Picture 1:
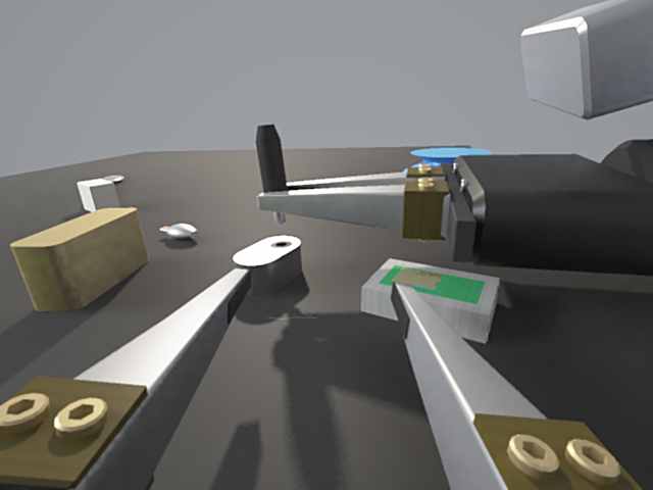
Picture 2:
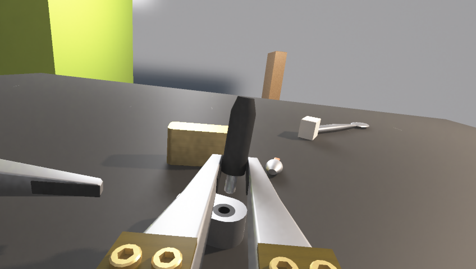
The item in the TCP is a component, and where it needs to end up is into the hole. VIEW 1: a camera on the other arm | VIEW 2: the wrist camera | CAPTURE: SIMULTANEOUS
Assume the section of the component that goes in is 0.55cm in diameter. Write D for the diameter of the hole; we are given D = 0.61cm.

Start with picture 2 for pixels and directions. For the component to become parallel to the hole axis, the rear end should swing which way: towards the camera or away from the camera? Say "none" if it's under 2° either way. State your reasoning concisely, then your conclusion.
Tip at (229, 191)
30 mm back along its center line: (239, 134)
If it were straight, that would be at (236, 134)
The difference has a component of 1.5 px away from the camera
At about 0.61 px/mm, that's 1.5 / 0.61 = 2.5 mm
Its rear end leans asin(2.5 / 30) = 5° that way, so its tip points towards the camera
Answer: Towards
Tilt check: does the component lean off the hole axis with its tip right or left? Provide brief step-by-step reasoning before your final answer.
Tip at (229, 191)
30 mm back along its center line: (239, 134)
If it were straight, that would be at (236, 134)
The difference has a component of 3.5 px right
At about 2.13 px/mm, that's 3.5 / 2.13 = 1.6 mm
Its rear end leans asin(1.6 / 30) = 3° that way, so its tip points left
Answer: Left
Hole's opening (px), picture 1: (281, 244)
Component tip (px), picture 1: (280, 223)
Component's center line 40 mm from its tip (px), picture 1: (268, 141)
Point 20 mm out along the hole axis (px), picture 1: (277, 206)
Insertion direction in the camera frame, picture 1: [0.04, 0.93, 0.36]
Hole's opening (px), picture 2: (224, 210)
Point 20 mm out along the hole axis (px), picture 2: (228, 174)
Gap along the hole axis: 10.8 mm
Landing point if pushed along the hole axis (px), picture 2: (227, 210)
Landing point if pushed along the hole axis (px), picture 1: (282, 243)
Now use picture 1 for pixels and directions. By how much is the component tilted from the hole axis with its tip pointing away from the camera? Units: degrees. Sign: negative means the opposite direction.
-5
